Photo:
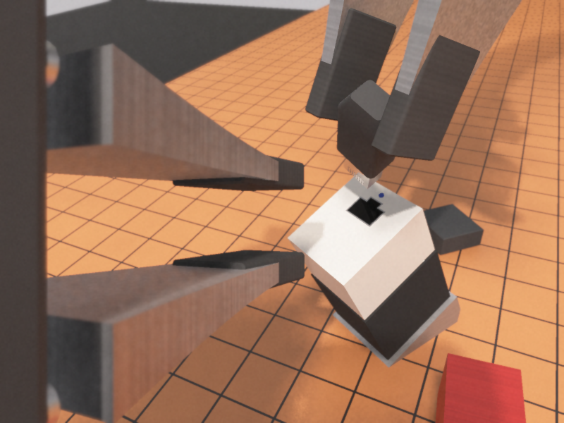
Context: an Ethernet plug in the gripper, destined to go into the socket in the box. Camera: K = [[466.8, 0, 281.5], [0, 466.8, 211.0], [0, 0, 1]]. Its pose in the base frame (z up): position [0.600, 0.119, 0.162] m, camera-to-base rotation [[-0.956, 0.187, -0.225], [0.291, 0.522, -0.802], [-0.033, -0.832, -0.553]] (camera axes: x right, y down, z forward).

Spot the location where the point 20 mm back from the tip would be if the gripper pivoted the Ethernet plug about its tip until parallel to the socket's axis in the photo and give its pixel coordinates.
(344, 130)
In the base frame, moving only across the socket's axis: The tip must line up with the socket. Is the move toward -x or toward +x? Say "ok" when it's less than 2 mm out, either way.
+x
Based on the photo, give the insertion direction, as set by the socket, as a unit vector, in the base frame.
[-0.42, -0.13, -0.90]
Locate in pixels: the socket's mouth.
(365, 211)
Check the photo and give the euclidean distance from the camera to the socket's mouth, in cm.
16.9 cm
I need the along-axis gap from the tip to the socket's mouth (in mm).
12.5
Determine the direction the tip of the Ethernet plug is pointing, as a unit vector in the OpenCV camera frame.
[0.09, 0.33, 0.94]
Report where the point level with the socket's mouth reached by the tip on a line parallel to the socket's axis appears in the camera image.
(371, 194)
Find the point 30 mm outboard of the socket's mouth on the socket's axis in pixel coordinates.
(339, 153)
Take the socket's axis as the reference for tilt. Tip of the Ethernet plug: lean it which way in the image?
Right
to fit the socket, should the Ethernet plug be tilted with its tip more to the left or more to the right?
right
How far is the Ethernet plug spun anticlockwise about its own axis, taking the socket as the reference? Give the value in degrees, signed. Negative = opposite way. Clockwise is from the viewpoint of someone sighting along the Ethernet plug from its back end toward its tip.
-2
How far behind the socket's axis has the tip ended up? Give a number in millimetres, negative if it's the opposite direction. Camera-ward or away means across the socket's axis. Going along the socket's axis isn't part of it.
6.1
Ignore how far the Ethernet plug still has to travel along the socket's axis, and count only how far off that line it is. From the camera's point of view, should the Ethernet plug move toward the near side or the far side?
Toward the near side.
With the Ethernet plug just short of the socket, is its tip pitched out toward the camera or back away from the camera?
Back away from the camera
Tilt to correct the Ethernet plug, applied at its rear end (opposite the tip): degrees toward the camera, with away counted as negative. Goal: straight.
-25°
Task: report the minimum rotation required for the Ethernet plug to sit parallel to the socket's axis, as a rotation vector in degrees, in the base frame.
[24, 7, -12]
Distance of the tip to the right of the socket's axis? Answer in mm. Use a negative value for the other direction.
4.4
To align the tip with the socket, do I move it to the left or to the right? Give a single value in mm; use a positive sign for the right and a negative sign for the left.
-4.4
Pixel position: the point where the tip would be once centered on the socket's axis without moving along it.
(355, 189)
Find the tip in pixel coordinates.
(362, 172)
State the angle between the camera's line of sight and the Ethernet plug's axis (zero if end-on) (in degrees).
24
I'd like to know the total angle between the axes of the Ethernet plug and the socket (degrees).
27
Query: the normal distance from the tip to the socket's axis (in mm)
7.5
